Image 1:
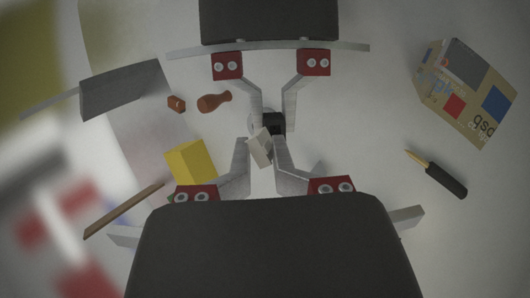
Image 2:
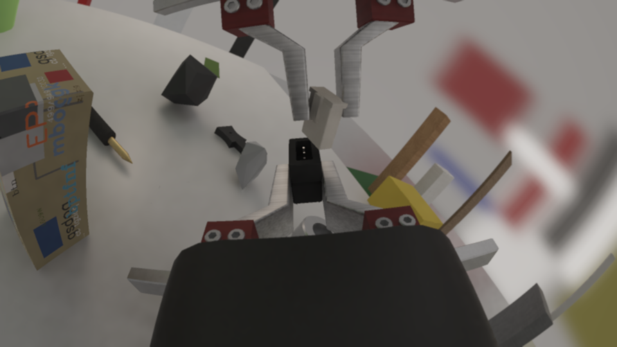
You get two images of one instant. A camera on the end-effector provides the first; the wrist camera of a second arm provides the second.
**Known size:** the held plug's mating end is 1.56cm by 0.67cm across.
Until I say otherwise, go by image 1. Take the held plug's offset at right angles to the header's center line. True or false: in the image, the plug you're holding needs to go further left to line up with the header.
False

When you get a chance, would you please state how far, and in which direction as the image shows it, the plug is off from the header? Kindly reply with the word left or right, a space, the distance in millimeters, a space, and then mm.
left 5 mm

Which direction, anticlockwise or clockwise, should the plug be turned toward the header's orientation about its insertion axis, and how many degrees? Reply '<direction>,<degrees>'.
clockwise,26.4

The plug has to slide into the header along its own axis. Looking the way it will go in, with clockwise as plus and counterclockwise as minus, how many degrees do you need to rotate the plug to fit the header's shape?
+26.4°

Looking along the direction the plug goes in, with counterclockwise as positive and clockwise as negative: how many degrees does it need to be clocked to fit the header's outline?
-26.4°

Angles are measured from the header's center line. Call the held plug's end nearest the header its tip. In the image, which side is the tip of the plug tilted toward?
Right

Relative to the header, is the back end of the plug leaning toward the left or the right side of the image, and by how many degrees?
Toward the left side, 15.2 degrees

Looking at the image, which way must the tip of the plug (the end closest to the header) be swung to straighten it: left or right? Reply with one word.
left

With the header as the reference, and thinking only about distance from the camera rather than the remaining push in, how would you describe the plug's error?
Closer to the camera than the target

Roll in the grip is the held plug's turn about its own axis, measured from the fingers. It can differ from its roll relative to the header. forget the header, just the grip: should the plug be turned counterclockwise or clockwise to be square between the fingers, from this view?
clockwise

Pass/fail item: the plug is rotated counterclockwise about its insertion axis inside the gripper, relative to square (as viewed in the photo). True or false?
True
